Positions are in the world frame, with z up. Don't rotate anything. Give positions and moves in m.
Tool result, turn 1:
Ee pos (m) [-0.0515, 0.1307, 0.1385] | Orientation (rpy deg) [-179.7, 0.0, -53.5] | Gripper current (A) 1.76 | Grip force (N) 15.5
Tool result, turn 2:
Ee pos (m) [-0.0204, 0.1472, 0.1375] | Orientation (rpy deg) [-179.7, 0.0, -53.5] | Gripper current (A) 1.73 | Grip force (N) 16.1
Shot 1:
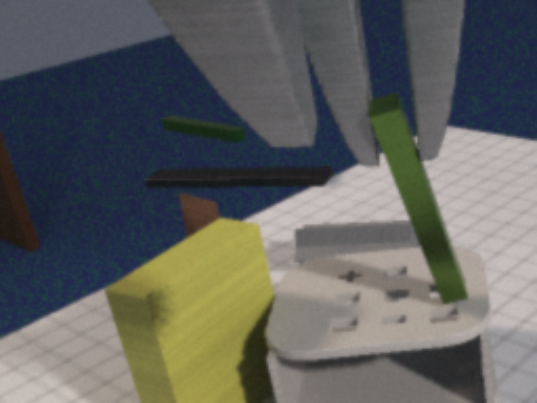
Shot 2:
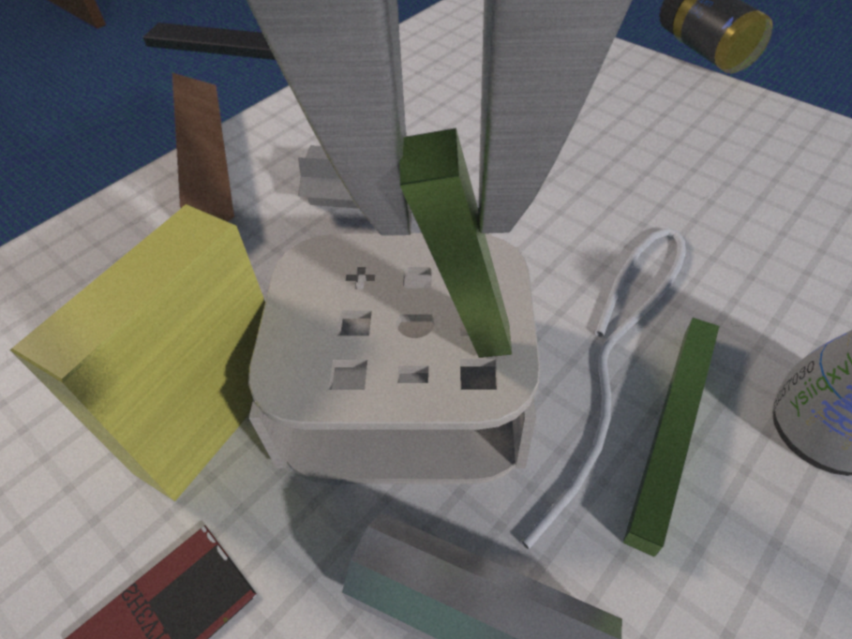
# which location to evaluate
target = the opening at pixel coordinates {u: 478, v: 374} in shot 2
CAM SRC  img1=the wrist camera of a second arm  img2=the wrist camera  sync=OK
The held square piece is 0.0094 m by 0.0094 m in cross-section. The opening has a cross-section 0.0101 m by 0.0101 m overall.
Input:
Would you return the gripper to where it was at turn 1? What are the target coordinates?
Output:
[-0.0515, 0.1307, 0.1385]
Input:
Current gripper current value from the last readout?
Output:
1.73 A
